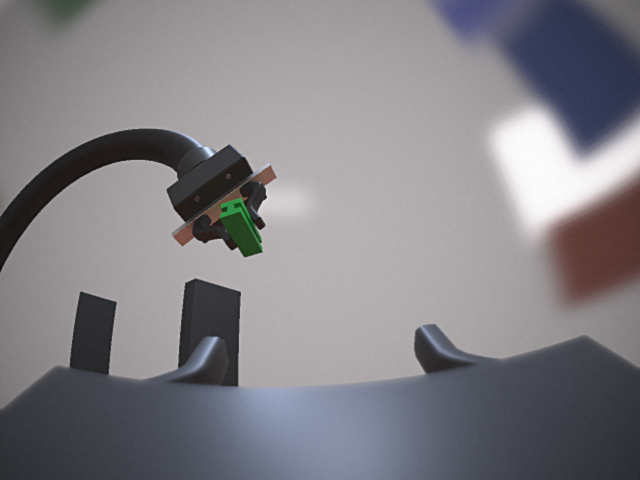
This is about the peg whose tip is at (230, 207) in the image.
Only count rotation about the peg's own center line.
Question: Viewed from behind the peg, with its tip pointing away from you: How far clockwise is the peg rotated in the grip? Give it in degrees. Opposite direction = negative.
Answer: -24
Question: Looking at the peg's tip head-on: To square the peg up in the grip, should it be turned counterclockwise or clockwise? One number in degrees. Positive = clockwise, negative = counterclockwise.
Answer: -24
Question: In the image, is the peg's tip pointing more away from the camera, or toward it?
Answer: Toward
